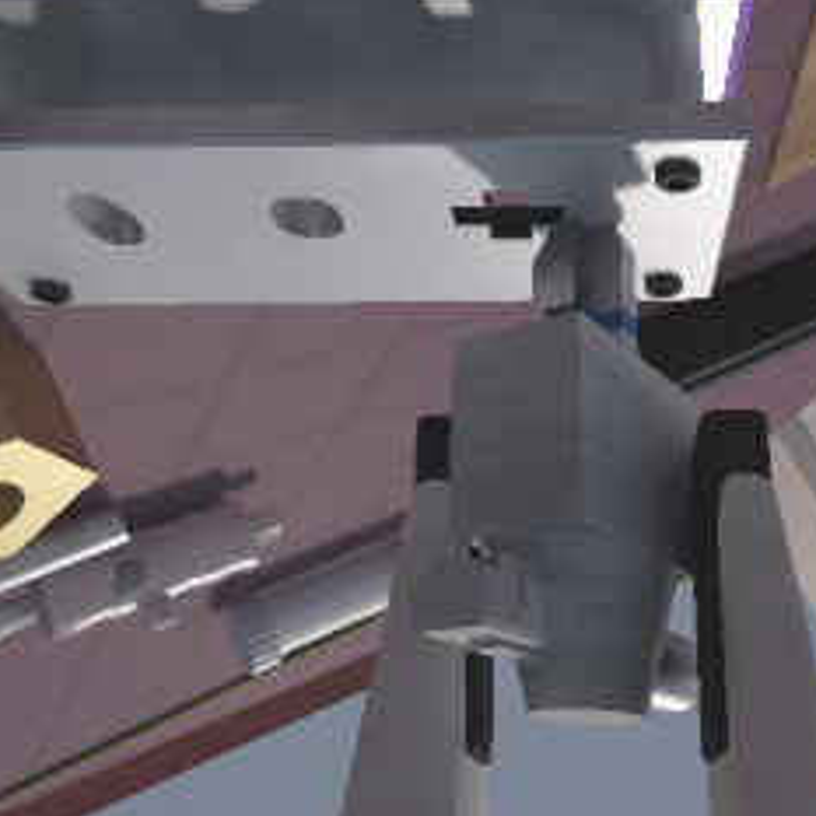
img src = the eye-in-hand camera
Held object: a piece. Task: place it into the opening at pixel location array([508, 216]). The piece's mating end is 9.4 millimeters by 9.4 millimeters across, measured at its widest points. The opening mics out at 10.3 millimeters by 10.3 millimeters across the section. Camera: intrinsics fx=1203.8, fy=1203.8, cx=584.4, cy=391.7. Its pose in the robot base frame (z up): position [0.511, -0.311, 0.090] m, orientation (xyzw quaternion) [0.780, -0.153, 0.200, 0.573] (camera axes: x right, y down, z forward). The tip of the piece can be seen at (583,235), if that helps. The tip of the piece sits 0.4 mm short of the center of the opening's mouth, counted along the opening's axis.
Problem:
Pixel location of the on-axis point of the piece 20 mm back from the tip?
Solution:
(585,433)
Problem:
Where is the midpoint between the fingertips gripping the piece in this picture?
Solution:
(592,440)
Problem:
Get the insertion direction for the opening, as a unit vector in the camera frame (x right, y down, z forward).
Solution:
[-0.01, -0.96, 0.30]
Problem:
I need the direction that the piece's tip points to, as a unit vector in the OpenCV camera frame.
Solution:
[-0.01, -0.93, 0.36]
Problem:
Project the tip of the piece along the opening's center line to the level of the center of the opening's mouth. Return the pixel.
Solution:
(582,232)
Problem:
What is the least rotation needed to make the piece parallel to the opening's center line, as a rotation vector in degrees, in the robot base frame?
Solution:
[3, 0, 2]
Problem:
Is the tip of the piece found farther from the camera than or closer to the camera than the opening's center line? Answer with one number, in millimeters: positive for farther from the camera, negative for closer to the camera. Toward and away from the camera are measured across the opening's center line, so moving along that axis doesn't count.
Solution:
3.4
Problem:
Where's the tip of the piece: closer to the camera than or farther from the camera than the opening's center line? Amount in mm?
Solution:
3.4 mm farther
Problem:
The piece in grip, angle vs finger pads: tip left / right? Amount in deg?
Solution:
0°
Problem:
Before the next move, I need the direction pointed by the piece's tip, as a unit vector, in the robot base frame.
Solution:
[0.48, -0.07, -0.88]
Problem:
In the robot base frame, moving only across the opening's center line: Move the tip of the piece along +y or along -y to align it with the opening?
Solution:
+y
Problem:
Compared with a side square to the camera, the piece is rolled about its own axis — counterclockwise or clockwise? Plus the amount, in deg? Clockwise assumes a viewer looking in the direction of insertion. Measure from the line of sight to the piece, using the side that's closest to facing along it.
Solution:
27° counterclockwise
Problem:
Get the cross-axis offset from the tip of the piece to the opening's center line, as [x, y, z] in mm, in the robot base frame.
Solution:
[-6.0, 3.7, -3.3]
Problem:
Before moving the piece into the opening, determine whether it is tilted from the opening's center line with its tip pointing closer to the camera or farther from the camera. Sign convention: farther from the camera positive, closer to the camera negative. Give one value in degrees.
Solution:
4
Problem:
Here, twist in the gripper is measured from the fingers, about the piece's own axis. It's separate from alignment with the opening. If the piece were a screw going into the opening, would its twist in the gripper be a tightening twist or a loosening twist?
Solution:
It would be a loosening twist of 27 degrees.
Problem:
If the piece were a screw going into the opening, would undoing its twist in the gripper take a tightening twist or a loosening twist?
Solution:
It would take a tightening twist of 27 degrees.
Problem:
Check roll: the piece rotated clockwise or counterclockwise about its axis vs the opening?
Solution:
Counterclockwise
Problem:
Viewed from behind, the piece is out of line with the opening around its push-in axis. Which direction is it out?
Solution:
Counterclockwise
